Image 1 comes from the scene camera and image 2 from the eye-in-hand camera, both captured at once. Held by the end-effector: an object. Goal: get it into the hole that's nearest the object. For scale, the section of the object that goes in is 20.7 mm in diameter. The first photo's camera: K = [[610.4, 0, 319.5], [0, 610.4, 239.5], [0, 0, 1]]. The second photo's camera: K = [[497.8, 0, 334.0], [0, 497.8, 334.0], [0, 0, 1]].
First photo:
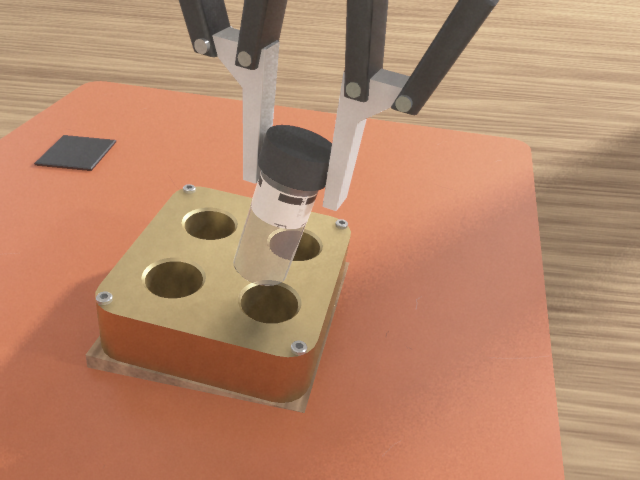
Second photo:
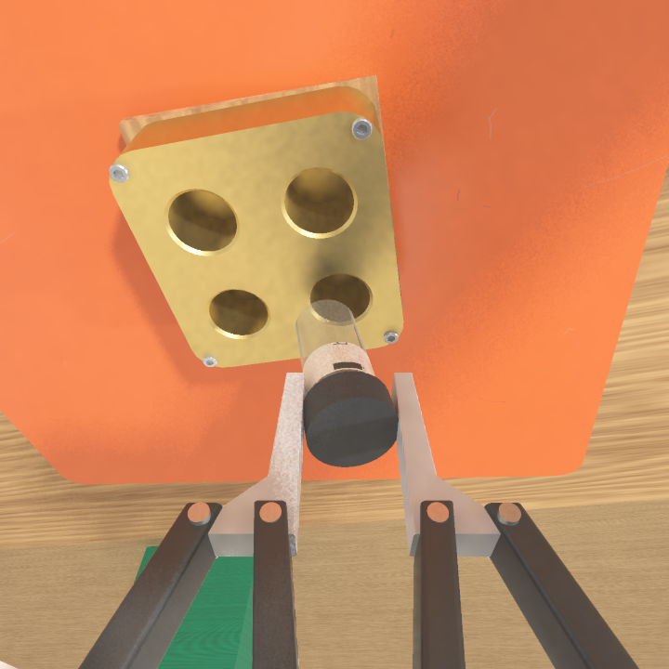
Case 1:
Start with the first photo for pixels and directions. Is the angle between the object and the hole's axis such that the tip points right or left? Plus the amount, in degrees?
left, 11 degrees

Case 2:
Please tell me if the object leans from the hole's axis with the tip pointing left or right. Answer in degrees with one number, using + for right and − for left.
-11

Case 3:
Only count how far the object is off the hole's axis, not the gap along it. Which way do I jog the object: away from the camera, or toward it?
toward
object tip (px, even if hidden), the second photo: [324, 324]
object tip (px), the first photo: [259, 269]
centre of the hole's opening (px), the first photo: [269, 300]

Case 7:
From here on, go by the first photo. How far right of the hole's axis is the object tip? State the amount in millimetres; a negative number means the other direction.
-5
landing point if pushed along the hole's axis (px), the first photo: [257, 295]
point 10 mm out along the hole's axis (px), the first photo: [271, 281]
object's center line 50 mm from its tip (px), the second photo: [350, 424]
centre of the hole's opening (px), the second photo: [340, 300]
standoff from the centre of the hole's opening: 13 mm

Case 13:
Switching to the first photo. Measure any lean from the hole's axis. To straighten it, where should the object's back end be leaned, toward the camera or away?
It should be leaned toward the camera.

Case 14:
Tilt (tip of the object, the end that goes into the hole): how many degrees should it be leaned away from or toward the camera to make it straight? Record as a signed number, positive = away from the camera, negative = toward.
3°
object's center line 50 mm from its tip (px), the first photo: [299, 153]
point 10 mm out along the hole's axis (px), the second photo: [340, 318]
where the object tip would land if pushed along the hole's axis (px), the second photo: [325, 300]
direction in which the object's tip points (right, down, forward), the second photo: [-0.16, -0.55, 0.82]

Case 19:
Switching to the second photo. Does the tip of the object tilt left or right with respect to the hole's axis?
left
